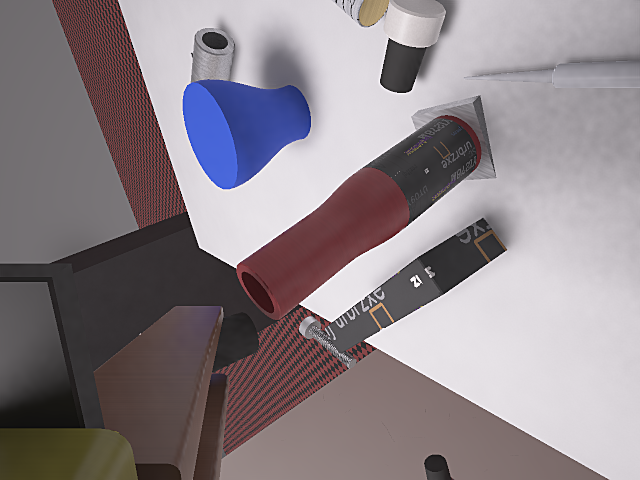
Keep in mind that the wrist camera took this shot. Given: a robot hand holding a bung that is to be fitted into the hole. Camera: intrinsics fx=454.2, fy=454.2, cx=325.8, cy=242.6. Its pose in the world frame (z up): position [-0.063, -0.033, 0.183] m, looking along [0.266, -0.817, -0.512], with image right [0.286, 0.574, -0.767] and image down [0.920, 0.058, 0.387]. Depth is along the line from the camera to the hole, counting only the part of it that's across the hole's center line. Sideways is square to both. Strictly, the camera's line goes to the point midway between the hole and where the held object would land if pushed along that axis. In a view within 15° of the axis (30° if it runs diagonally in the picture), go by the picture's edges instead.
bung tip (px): (247, 332)
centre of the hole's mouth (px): (257, 292)
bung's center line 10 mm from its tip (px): (223, 341)
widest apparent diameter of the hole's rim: 51 px
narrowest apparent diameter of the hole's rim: 15 px
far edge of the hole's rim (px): (252, 297)
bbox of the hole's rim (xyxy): [241, 271, 274, 313]
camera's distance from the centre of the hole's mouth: 17.0 cm
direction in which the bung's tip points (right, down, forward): [0.77, -0.22, 0.60]
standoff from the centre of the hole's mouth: 8.7 mm
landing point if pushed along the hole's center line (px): (265, 318)
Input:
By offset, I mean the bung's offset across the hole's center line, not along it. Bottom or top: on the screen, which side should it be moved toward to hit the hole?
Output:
top
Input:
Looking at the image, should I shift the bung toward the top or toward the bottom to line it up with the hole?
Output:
Shift it toward the top of the image.
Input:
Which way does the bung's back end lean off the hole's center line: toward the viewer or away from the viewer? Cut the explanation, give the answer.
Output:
toward
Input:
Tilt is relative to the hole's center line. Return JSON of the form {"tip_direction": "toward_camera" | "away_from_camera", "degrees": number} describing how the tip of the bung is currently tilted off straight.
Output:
{"tip_direction": "away_from_camera", "degrees": 12}
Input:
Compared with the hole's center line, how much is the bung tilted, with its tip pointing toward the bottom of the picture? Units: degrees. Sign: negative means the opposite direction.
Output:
17
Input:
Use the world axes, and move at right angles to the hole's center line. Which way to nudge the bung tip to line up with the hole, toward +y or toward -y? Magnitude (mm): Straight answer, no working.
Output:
8.0 mm +y
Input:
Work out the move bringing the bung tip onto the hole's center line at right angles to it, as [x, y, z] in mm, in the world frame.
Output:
[-13.9, 8.0, 2.4]
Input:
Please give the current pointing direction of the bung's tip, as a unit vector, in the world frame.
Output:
[0.18, -0.06, -0.98]
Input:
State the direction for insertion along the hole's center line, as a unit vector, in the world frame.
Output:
[-0.17, 0.00, -0.99]
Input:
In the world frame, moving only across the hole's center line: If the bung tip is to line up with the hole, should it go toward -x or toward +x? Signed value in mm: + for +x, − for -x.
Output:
-13.9
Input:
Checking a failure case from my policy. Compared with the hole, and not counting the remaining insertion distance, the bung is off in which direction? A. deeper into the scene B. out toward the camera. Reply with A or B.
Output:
A
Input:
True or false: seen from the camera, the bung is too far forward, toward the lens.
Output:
False
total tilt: 20°
